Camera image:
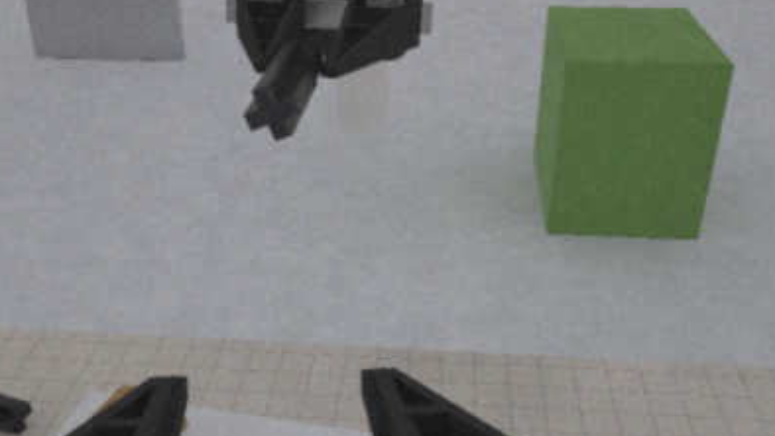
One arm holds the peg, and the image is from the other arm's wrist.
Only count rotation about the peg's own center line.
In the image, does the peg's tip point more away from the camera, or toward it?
toward

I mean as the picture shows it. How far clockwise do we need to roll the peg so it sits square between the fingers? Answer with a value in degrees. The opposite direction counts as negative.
25
